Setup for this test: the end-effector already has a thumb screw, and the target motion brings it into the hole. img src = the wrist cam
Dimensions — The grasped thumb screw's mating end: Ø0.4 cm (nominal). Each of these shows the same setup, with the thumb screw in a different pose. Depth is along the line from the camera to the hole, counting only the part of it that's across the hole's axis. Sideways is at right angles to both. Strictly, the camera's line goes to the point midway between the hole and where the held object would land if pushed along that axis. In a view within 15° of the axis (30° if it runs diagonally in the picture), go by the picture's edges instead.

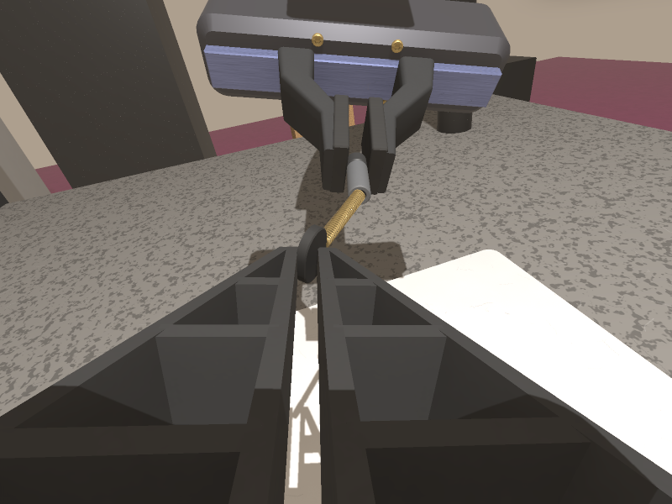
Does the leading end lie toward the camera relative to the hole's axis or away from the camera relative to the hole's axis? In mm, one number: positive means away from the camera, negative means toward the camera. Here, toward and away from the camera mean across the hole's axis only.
-7

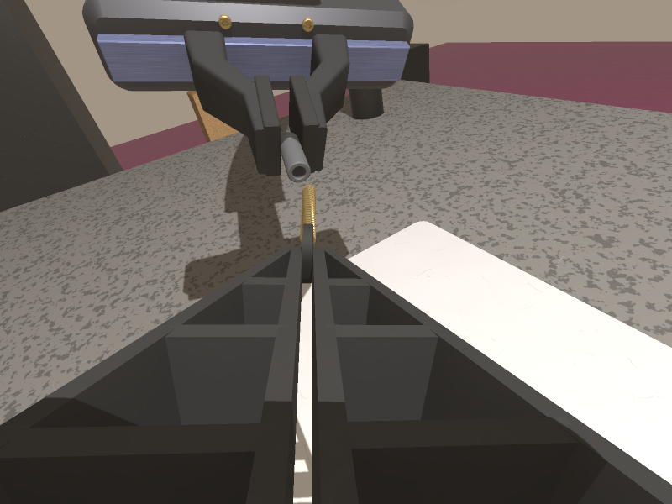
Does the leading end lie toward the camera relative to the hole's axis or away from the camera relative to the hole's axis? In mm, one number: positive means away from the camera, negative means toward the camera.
0
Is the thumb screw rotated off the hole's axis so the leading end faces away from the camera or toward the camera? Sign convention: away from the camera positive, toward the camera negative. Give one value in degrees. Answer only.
4

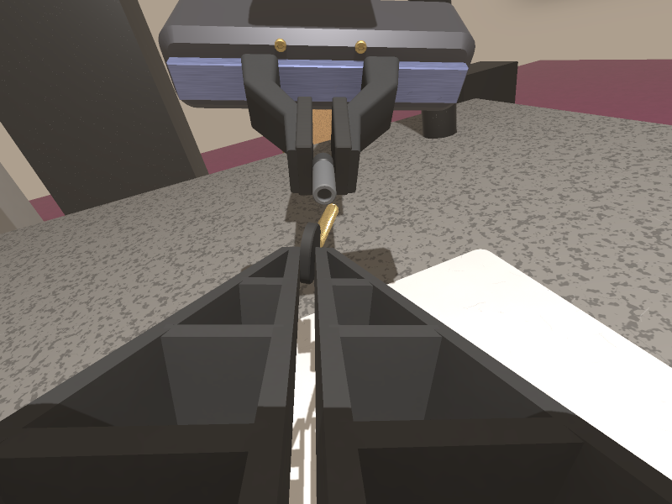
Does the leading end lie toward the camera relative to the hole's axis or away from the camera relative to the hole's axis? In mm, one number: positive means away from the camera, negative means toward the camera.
2
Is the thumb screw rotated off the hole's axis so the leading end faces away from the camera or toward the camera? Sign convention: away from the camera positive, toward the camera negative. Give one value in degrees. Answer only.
12

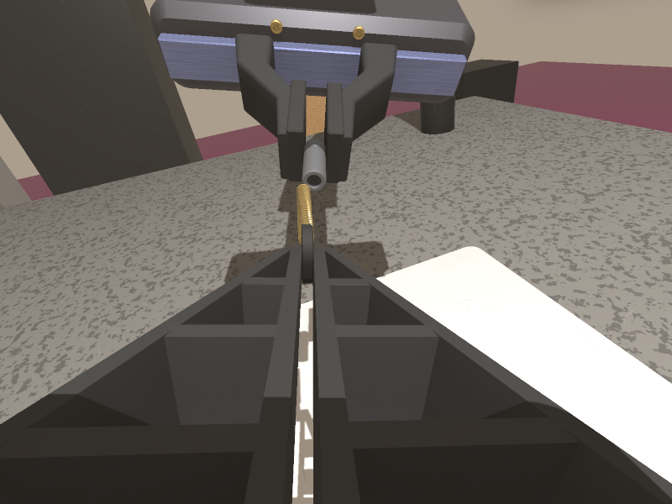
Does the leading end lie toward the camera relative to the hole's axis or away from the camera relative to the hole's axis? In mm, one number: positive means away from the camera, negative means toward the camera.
-1
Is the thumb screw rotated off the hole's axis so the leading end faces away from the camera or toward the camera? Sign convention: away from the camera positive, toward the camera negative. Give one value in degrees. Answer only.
-1

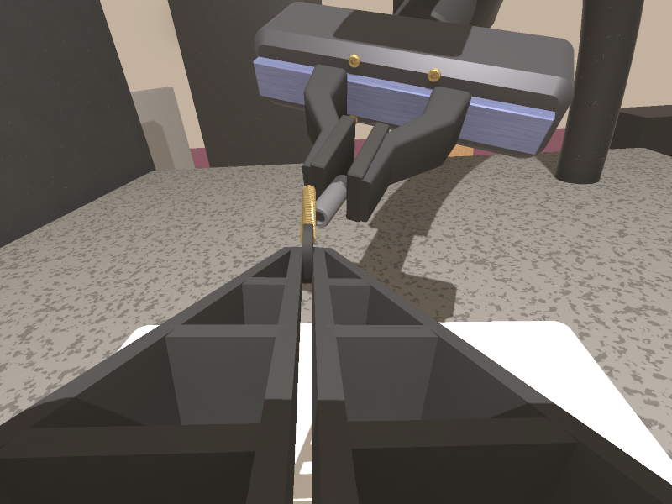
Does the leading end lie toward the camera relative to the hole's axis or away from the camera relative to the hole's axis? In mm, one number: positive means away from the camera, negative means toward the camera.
-7

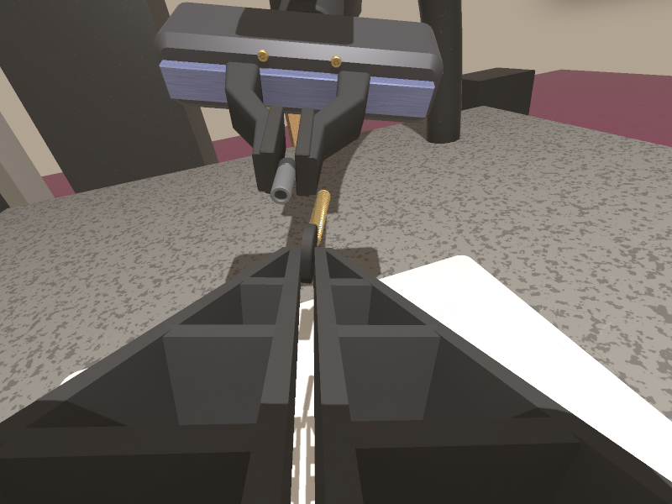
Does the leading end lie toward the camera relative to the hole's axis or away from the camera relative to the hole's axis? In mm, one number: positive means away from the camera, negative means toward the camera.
-14
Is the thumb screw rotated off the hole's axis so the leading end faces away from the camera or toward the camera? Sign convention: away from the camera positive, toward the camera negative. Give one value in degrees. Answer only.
1

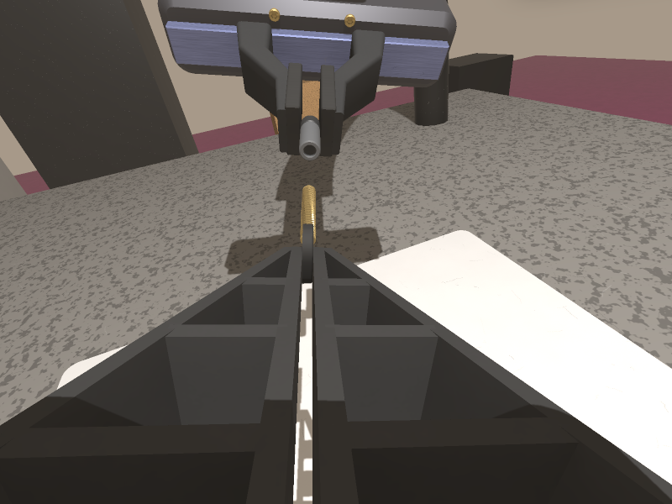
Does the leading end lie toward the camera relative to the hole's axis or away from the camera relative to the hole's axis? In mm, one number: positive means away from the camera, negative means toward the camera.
0
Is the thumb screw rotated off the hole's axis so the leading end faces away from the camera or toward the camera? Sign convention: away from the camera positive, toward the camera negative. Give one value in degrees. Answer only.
0

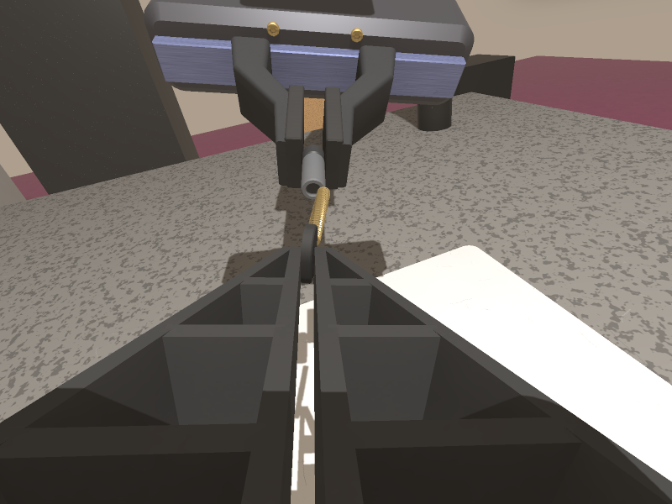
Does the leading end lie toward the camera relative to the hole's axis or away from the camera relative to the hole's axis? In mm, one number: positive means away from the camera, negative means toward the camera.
-1
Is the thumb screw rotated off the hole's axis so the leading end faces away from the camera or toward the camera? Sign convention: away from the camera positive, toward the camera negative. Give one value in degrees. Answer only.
1
